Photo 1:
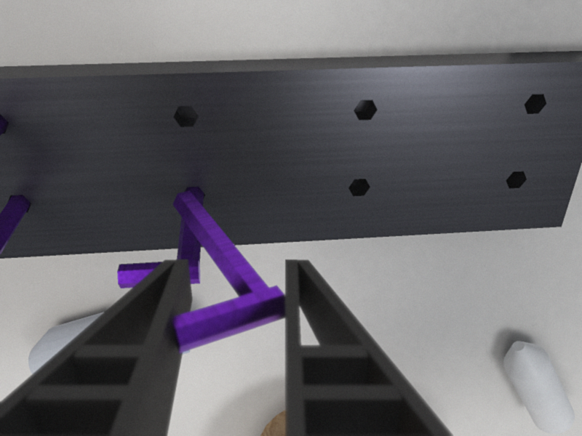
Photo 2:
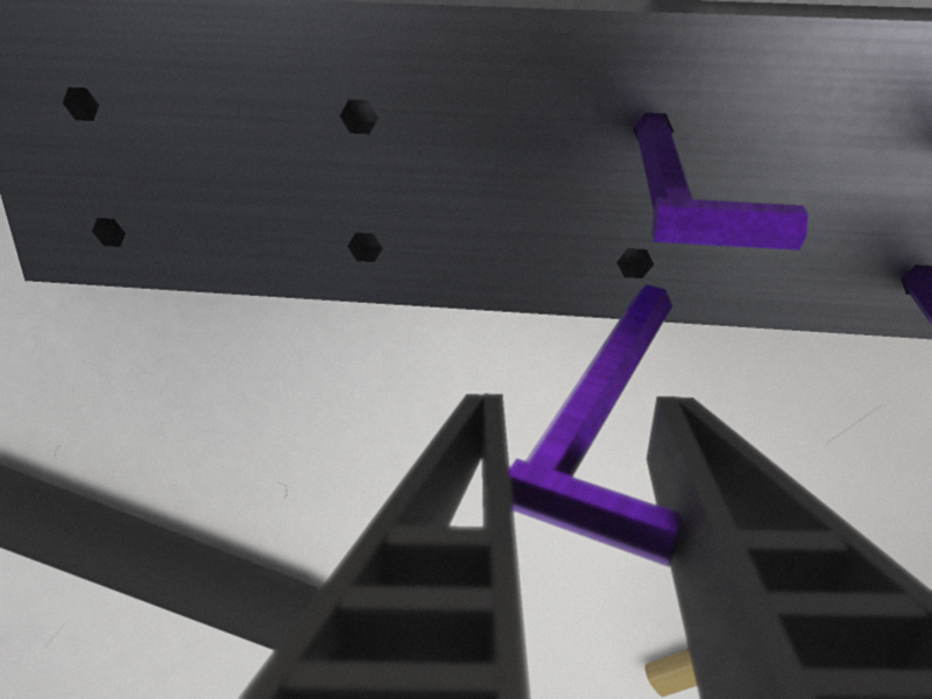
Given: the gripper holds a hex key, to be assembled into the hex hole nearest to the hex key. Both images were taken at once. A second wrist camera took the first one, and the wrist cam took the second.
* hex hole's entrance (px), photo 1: (185,116)
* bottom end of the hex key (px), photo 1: (184,201)
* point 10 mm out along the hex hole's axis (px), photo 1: (182,136)
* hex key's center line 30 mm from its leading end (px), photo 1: (259,298)
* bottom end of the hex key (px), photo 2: (654,300)
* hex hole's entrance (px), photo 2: (635,263)
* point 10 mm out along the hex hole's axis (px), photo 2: (640,300)
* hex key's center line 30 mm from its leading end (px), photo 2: (543,476)
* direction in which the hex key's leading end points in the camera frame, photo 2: [0.46, -0.51, 0.73]
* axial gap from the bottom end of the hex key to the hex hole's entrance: 22.1 mm
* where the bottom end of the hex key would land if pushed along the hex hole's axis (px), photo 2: (639,216)
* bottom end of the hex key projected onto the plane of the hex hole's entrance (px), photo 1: (190,147)
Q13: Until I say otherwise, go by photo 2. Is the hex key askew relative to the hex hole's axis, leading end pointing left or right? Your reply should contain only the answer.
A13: right
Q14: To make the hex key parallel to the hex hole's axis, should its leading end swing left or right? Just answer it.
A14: left
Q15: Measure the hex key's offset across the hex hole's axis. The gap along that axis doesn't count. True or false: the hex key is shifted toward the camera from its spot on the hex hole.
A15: True
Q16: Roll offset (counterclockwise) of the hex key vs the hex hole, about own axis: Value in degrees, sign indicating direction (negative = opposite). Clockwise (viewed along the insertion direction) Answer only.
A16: 0
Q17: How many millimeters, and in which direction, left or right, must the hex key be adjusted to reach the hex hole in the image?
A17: 1.4 mm, left
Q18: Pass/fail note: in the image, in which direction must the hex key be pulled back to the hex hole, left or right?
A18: Left
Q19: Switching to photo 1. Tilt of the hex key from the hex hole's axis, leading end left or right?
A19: left
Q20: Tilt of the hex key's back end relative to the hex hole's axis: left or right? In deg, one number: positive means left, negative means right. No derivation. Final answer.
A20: -20
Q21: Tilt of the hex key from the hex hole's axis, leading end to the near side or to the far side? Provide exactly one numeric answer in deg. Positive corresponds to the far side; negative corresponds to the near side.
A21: 7
